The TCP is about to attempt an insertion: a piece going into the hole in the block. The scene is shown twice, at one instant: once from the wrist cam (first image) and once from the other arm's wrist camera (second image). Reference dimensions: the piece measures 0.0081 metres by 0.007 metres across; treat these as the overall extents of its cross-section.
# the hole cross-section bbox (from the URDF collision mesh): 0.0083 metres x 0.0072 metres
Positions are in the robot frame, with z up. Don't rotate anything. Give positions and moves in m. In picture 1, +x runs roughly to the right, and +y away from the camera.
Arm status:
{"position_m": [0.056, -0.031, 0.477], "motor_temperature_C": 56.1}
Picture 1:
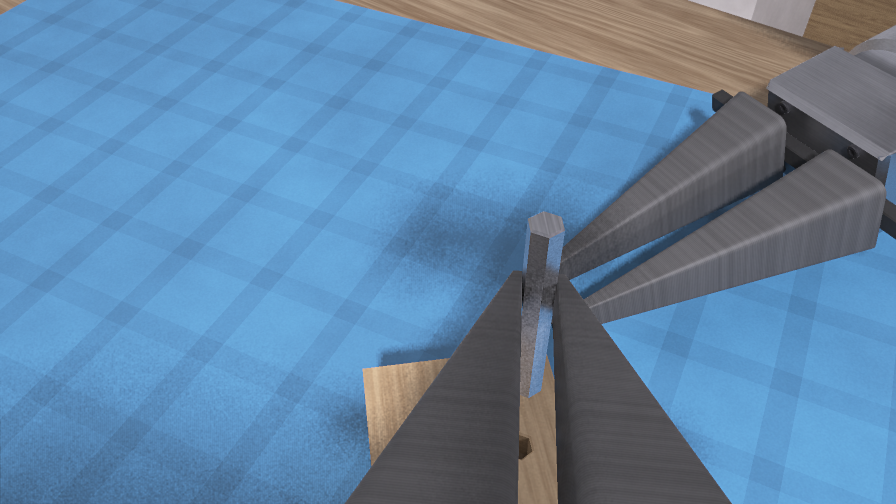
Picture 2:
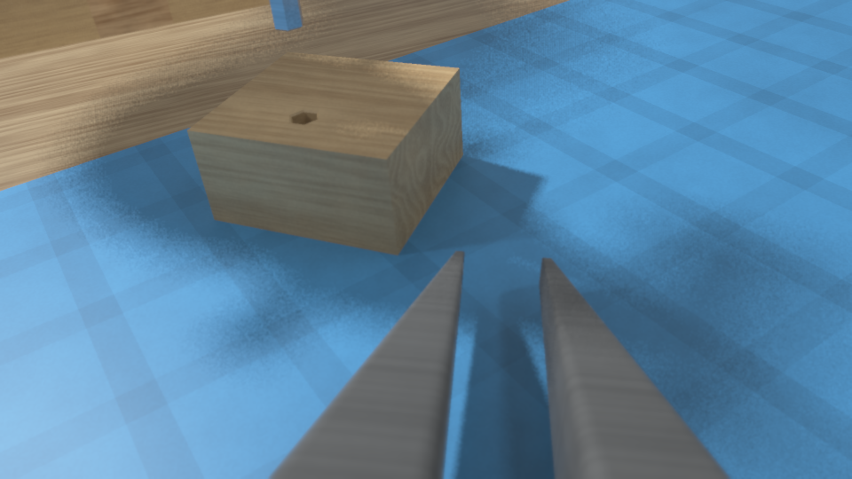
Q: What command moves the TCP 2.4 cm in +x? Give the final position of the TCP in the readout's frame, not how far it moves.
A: [0.080, -0.031, 0.477]
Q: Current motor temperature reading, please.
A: 56.1 C
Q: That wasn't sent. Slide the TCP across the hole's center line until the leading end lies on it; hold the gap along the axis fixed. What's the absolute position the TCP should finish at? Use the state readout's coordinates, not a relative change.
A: [0.056, -0.032, 0.477]
